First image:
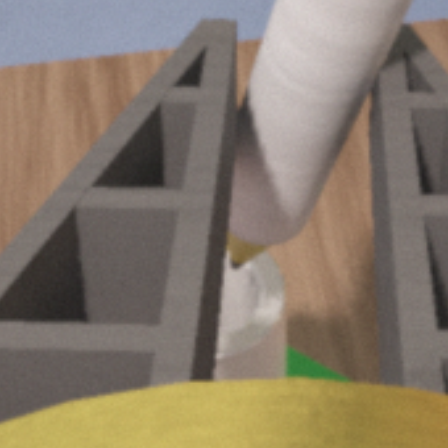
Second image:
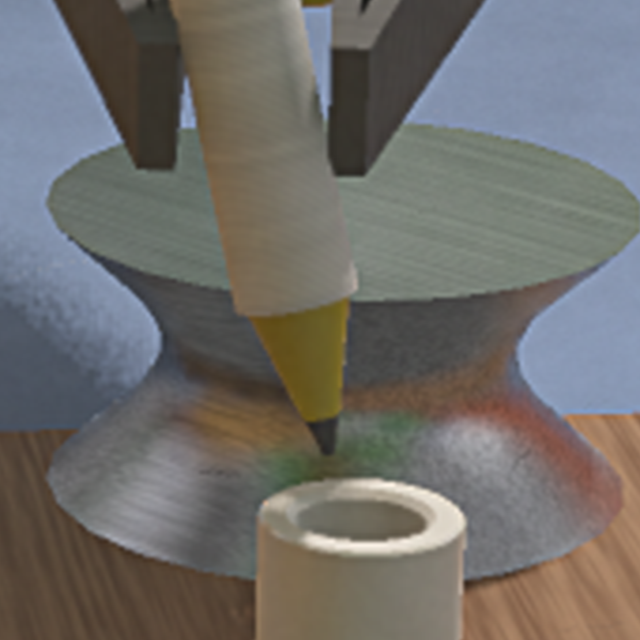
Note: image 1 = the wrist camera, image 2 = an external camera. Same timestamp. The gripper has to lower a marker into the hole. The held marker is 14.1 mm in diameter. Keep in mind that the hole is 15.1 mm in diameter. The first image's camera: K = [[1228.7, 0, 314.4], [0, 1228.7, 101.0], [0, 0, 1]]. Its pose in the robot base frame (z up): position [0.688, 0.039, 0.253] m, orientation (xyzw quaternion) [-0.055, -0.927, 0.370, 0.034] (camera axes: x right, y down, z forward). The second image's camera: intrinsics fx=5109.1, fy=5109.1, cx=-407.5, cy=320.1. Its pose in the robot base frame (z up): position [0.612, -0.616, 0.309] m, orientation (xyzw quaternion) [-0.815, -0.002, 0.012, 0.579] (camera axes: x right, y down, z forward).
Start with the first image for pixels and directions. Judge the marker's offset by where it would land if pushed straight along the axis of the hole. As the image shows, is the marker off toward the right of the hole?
Yes
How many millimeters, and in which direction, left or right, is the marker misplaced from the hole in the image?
3.8 mm, right
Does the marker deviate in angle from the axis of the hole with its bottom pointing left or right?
Left
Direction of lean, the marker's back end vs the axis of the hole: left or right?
Right
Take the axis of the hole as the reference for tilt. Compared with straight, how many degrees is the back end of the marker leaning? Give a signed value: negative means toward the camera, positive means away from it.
-7°
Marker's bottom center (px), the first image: (234, 266)
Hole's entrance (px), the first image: (211, 291)
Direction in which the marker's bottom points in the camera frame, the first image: [-0.25, 0.59, 0.77]
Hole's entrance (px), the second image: (361, 514)
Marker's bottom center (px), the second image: (329, 454)
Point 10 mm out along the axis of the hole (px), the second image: (364, 432)
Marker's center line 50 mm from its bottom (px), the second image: (241, 29)
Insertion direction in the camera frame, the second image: [0.02, 0.94, 0.33]
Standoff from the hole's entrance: 7.1 mm
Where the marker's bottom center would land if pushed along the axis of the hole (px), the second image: (327, 512)
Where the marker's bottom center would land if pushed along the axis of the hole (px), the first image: (236, 293)
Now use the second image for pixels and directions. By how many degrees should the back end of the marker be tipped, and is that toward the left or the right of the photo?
13°, toward the right.
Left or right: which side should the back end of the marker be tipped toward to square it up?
Right
